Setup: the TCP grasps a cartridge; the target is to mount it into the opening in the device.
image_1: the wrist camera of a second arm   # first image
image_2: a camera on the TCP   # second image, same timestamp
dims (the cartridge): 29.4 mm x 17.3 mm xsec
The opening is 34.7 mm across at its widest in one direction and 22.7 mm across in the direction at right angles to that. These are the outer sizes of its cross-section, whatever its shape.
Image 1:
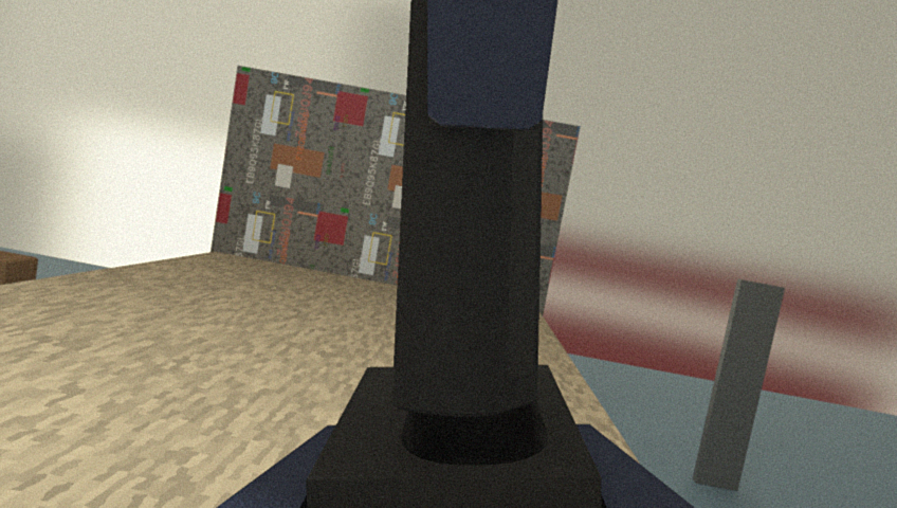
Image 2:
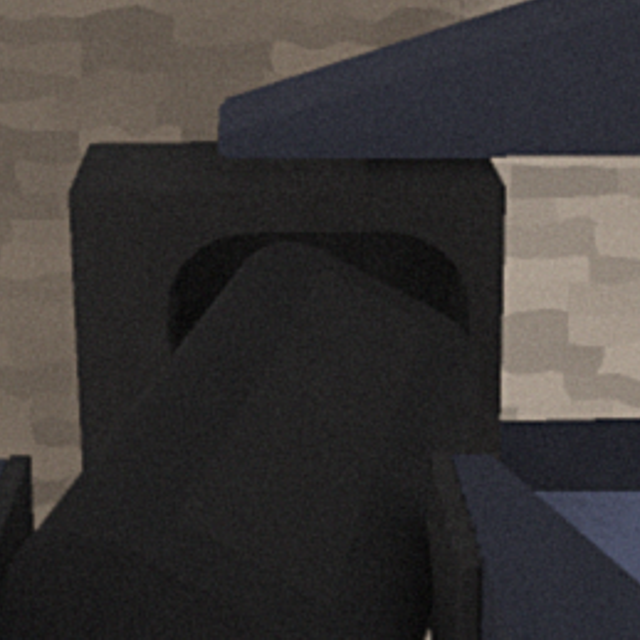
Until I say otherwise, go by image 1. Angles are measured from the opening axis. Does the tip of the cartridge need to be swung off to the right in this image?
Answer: Yes.
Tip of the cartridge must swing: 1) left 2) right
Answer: 2
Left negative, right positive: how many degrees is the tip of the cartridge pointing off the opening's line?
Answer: -3°
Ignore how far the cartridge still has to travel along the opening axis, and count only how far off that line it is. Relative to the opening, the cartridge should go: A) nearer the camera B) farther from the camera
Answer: B
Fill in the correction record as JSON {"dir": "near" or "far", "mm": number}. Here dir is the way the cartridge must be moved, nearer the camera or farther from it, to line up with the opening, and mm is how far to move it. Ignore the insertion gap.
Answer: {"dir": "far", "mm": 3.4}
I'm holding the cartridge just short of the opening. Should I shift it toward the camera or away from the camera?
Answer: I should shift it away from the camera.
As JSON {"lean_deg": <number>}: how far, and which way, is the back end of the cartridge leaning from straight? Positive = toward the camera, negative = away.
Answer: {"lean_deg": -13}
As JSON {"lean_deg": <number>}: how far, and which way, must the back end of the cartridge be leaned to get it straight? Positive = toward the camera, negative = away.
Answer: {"lean_deg": 13}
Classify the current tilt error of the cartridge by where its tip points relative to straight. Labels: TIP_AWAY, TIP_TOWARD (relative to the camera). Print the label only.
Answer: TIP_TOWARD
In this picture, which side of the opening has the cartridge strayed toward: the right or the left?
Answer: It has strayed toward the left.
